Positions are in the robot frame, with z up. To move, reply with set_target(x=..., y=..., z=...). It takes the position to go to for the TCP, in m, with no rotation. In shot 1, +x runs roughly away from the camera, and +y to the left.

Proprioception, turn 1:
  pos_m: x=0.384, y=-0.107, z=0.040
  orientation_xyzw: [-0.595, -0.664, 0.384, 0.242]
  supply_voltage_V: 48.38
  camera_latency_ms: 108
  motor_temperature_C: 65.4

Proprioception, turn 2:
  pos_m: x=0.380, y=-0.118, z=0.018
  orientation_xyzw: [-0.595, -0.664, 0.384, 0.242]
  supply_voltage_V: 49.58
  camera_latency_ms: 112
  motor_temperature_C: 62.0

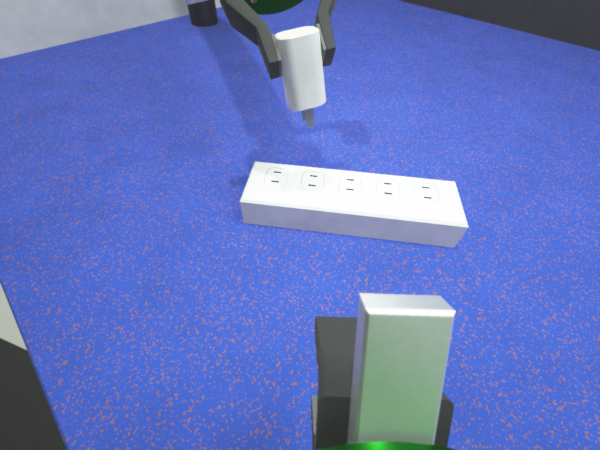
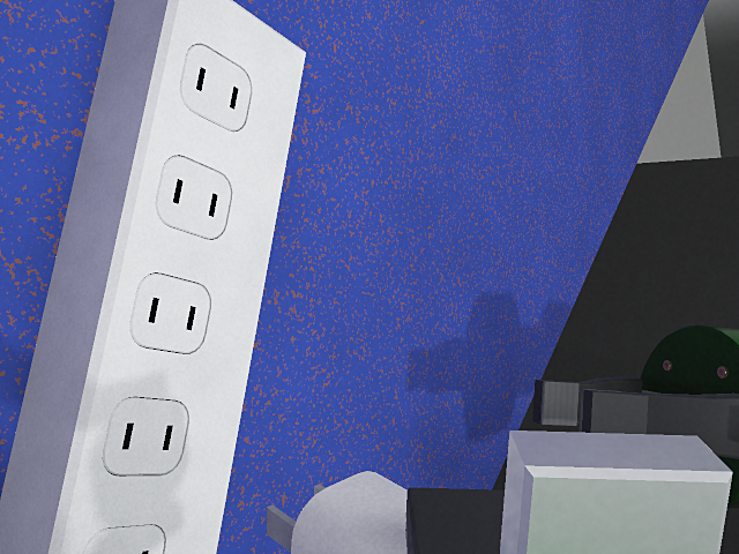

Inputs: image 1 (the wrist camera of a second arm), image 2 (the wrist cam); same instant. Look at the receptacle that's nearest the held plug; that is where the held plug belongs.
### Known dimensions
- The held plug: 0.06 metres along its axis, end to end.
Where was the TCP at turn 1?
x=0.384, y=-0.107, z=0.040

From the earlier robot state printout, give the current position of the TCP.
x=0.380, y=-0.118, z=0.018

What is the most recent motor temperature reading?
62.0 C
